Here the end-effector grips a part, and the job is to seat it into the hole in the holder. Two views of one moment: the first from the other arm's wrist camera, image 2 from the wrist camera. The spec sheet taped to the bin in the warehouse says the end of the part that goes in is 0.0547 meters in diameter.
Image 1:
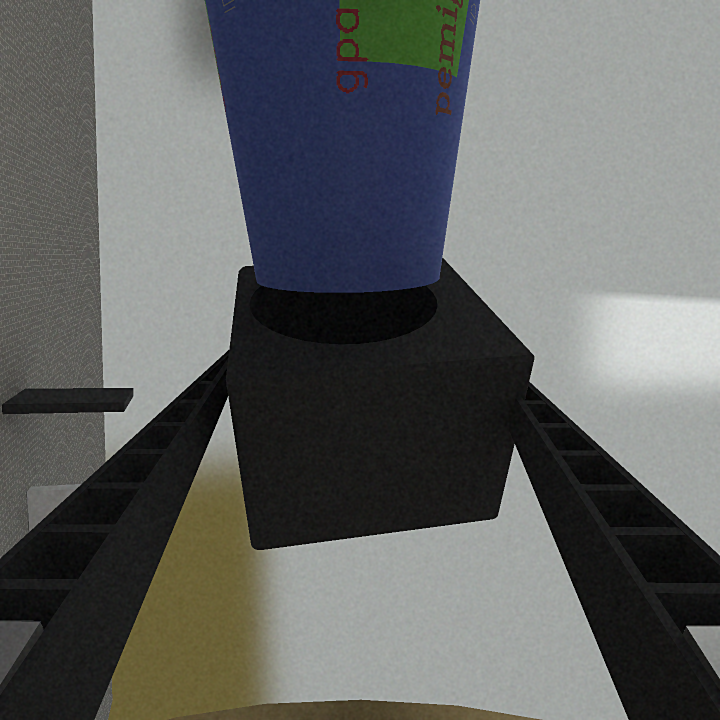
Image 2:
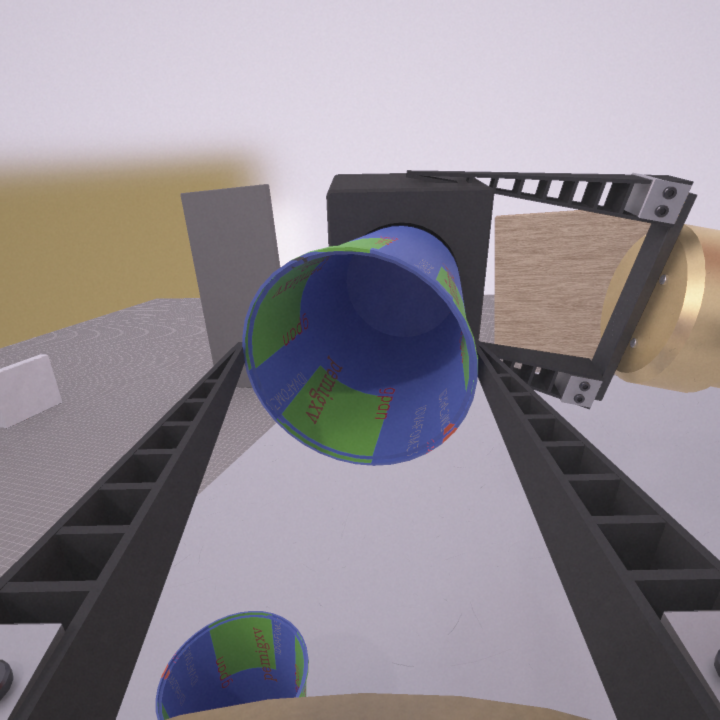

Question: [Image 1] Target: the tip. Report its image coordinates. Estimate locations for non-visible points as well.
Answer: (348, 277)
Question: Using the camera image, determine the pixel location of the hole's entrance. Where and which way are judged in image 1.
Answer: (343, 298)
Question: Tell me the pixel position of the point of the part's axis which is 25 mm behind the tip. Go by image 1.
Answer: (346, 191)
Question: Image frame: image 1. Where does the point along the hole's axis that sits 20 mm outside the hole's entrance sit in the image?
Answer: (343, 235)
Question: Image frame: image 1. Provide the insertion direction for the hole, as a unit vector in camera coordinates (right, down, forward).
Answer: [-0.01, 0.86, 0.51]
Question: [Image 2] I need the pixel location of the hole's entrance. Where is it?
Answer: (399, 282)
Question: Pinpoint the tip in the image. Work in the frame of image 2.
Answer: (400, 284)
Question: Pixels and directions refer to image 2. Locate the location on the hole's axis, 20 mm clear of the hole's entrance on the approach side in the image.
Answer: (402, 296)
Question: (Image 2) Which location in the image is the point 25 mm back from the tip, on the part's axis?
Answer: (390, 302)
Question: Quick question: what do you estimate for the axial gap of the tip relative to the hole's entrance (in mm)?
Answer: 7
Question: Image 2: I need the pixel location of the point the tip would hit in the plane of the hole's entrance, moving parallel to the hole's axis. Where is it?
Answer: (399, 280)
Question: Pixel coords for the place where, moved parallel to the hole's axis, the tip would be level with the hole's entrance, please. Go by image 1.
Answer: (348, 298)
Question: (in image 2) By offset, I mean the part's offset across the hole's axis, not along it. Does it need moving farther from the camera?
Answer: Yes.
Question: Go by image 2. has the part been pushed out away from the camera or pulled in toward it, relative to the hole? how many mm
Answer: pulled in toward the camera, 1 mm
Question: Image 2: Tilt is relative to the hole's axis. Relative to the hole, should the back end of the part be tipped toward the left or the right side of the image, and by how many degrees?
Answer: Toward the right side, 14 degrees
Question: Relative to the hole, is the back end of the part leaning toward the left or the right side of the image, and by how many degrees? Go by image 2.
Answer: Toward the left side, 14 degrees
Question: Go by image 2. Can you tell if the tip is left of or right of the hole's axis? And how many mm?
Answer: 0 mm
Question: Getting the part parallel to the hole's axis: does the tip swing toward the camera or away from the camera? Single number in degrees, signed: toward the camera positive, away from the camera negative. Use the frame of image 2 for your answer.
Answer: 4
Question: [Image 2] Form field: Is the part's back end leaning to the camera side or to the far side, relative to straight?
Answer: The back end leans 4° to the camera side.
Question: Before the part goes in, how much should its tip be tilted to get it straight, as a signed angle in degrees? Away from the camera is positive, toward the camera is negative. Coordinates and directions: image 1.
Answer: +14°
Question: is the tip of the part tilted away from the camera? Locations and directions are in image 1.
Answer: no
